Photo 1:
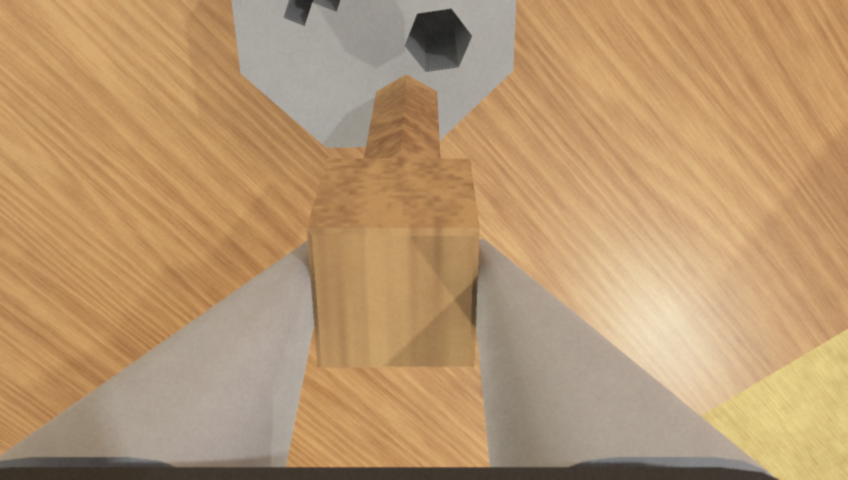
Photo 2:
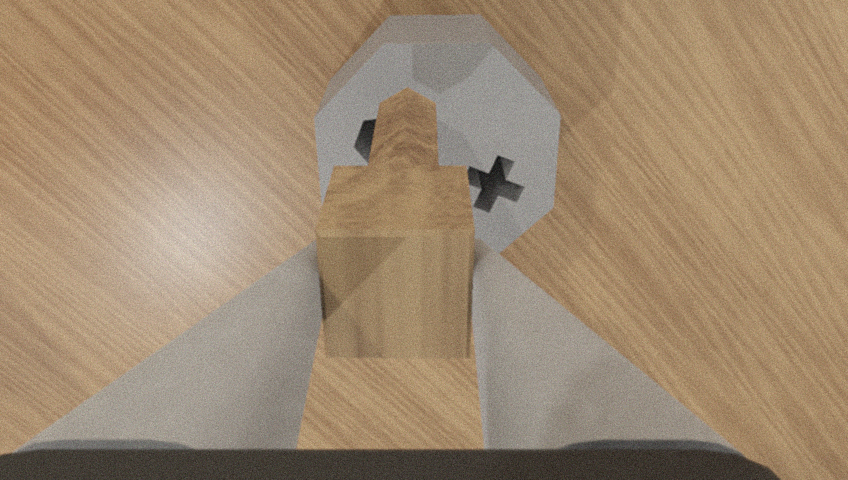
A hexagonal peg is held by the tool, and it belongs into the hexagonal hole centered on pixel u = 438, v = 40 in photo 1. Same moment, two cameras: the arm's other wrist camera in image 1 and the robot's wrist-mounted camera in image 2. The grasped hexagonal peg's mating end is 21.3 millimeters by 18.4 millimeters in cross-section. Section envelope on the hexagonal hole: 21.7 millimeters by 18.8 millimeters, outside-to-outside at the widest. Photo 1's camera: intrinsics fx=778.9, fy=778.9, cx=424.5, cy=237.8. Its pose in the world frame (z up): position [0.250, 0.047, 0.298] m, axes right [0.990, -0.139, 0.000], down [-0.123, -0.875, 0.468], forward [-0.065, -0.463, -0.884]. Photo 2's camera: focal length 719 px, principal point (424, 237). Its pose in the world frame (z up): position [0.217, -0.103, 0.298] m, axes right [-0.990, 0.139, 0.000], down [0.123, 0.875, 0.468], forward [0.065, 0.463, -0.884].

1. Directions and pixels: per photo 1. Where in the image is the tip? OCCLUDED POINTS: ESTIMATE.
(406, 108)
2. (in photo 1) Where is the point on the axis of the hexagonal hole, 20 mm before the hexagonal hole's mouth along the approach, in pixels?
(439, 57)
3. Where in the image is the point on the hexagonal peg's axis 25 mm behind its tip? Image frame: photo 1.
(405, 137)
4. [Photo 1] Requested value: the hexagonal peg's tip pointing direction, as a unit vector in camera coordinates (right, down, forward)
[0.00, -0.47, 0.88]
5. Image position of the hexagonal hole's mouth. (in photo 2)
(382, 143)
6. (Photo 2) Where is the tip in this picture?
(407, 118)
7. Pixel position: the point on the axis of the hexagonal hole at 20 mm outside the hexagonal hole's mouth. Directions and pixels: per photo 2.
(379, 163)
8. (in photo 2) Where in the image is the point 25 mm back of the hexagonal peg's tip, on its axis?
(406, 145)
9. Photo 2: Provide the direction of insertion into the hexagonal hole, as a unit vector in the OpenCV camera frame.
[0.00, -0.47, 0.88]
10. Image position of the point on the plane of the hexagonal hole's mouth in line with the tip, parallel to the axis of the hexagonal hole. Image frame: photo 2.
(408, 100)
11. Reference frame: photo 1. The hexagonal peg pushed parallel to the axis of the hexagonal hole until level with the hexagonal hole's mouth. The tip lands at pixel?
(408, 89)
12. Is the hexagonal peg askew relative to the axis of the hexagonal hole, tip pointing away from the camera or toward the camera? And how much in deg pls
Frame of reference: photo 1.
0 degrees
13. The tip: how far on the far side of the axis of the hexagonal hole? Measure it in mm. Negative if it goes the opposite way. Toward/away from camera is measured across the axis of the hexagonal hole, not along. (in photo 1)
16
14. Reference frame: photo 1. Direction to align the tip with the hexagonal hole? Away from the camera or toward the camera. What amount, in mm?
16 mm toward
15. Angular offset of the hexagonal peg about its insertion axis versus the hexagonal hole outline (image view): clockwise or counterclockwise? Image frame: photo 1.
counterclockwise
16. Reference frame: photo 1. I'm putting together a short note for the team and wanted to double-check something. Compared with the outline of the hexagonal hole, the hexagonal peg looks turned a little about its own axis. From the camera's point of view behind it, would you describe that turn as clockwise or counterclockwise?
Counterclockwise
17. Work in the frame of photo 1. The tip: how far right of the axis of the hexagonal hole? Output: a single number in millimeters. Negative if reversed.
-10
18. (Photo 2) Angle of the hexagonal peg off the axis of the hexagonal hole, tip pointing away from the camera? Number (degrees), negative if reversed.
0
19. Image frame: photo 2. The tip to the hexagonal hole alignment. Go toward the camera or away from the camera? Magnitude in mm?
17 mm away
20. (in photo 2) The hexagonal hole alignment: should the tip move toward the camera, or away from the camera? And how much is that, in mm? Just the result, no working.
17 mm away
